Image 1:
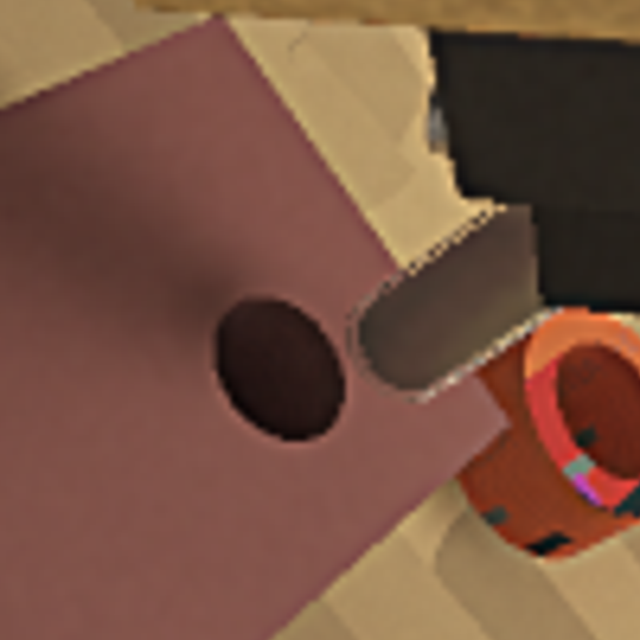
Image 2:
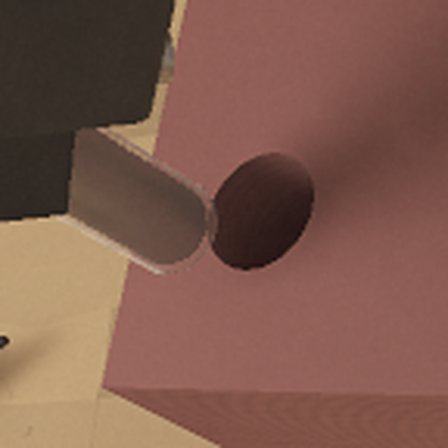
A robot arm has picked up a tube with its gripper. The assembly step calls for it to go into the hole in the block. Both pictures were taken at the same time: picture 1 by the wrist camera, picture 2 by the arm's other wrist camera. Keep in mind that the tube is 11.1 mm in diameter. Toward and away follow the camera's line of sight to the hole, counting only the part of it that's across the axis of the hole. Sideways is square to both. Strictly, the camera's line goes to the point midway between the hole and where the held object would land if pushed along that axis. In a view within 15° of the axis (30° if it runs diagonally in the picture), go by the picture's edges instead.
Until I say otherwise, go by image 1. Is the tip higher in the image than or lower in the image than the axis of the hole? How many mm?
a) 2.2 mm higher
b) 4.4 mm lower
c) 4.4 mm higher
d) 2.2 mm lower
b

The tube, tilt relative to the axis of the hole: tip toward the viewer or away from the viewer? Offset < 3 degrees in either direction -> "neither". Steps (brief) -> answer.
Tip at (389,352)
10 mm back along its center line: (457,304)
If it were straight, that would be at (457,307)
The difference has a component of 1.8 px away from the viewer
At about 7.38 px/mm, that's 1.8 / 7.38 = 0.2 mm
Its back end leans asin(0.2 / 10) = 1° that way, so its tip points toward the viewer
Answer: neither

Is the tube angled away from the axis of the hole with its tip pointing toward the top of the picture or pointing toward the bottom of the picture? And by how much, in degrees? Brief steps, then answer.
Tip at (389,352)
10 mm back along its center line: (457,304)
If it were straight, that would be at (457,307)
The difference has a component of 1.9 px toward the top of the picture
At about 11.1 px/mm, that's 1.9 / 11.1 = 0.2 mm
Its back end leans asin(0.2 / 10) = 1° that way, so its tip points toward the bottom of the picture
Answer: Down, 1 degree

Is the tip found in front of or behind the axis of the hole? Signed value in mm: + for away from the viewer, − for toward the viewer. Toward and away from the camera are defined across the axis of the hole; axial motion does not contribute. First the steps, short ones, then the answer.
Image 1: tip at (389,352), hole at (280,368)
Image 2: tip at (180,231), hole at (259,210)
Let g be the gap along the axis, d the offset away from image 1's camera, and s the offset downward in image 1
s ≈ 4.4 mm
In image 1 it looks 9.0 mm out along the axis: 0.68 g + 0.73 d - 0.01 s = 9.0
In image 2 it looks 5.9 mm out along the axis: 0.68 g - 0.36 d + 0.64 s = 5.9
Solving: g = 7.4 mm, d = 5.5 mm
Answer: 5.5
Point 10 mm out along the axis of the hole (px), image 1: (345,324)
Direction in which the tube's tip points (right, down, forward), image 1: [-0.69, 0.47, 0.55]
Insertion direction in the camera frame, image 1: [-0.69, 0.45, 0.57]
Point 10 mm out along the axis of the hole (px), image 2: (207,175)
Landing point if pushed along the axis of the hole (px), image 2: (219,255)
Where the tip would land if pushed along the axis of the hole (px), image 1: (342,382)

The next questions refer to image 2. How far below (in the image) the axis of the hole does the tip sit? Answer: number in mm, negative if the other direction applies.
6.9

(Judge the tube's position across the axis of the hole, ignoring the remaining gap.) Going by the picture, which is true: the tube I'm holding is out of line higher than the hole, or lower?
lower
